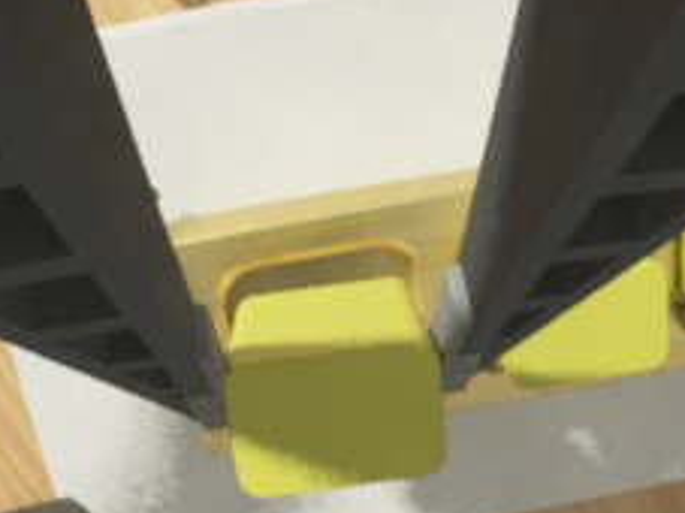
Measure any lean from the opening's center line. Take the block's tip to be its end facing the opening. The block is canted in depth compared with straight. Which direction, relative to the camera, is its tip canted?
Away from the camera
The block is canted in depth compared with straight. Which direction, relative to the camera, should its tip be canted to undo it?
Toward the camera
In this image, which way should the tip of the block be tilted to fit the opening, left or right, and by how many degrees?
Left, 3 degrees
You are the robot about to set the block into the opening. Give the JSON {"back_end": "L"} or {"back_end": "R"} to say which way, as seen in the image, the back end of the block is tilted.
{"back_end": "L"}
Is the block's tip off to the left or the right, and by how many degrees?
The right, 3°
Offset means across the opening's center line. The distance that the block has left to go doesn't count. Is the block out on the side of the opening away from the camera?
No
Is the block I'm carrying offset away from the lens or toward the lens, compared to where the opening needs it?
It's offset toward the lens.
